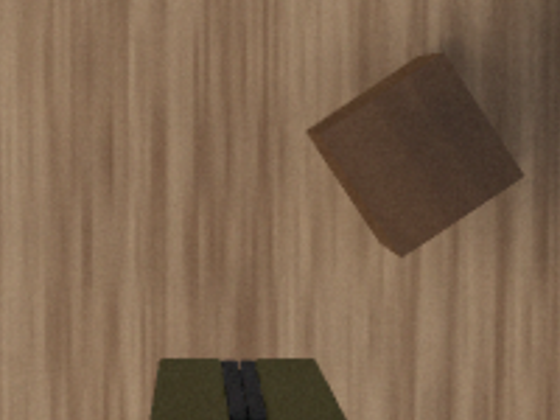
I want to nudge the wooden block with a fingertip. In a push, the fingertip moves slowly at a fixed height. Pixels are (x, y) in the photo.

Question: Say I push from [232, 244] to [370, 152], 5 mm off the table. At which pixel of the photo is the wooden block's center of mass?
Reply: [410, 152]

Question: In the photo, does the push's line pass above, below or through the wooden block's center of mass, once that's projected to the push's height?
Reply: Above it

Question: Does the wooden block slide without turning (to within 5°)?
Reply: No.
